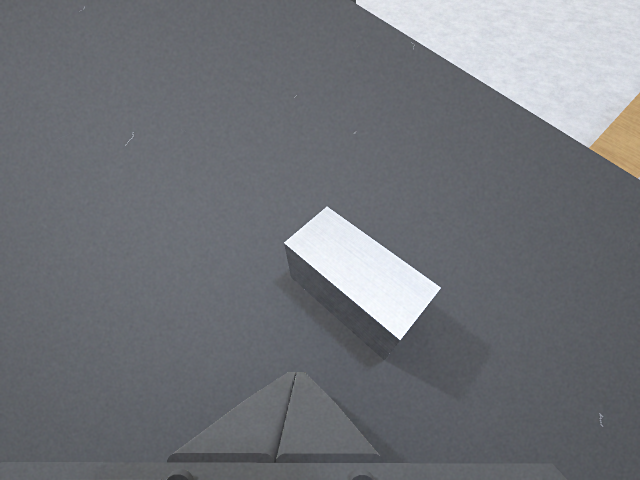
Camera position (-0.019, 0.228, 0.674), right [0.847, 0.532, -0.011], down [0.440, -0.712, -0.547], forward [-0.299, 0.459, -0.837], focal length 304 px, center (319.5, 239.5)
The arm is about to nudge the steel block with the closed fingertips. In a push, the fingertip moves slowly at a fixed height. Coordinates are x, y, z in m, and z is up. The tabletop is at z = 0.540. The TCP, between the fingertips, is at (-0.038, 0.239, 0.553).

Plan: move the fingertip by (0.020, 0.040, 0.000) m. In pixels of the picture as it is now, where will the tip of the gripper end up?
(393, 315)

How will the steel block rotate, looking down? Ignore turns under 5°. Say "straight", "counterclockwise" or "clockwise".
counterclockwise
